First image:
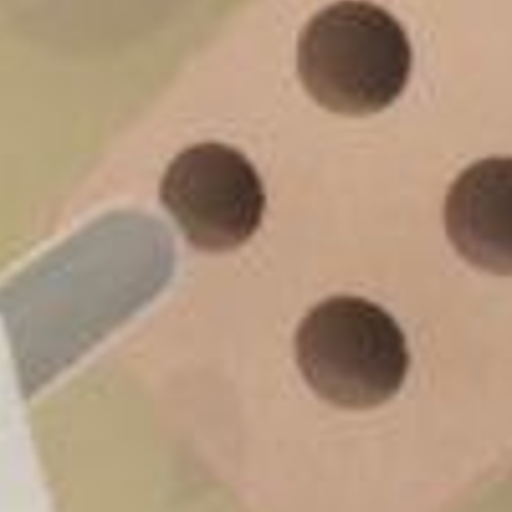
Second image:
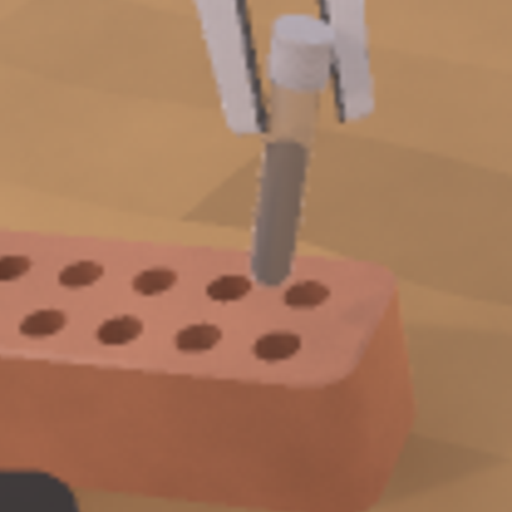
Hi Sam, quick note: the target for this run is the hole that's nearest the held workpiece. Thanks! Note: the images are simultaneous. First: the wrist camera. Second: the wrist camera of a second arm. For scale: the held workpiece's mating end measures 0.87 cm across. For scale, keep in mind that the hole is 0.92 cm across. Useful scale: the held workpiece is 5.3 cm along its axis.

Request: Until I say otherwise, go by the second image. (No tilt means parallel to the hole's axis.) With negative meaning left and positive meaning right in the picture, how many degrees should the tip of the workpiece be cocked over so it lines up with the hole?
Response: 16.4°
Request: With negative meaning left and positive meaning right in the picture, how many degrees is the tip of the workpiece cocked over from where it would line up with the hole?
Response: -16.4°
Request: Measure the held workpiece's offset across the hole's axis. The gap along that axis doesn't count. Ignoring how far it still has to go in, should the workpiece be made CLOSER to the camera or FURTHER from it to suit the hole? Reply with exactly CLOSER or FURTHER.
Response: CLOSER
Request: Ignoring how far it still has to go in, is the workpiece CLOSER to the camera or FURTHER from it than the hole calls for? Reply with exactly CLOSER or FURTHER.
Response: FURTHER
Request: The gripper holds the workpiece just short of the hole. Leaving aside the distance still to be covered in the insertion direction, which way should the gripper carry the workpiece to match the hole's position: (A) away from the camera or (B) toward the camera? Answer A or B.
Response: B
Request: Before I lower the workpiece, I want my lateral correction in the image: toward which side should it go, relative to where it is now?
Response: The left.
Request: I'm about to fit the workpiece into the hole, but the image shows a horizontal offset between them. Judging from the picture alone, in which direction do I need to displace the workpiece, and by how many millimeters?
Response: Left, 0.8 mm.
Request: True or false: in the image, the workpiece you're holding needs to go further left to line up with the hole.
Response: True
